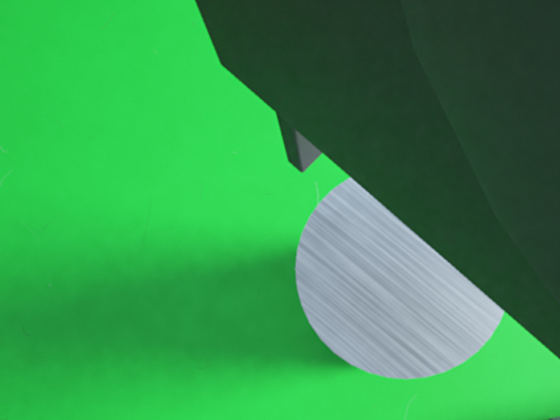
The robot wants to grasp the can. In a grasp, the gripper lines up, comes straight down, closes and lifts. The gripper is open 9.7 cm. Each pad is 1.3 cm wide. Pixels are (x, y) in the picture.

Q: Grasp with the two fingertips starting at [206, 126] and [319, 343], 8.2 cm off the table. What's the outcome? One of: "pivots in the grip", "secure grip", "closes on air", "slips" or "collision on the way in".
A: collision on the way in
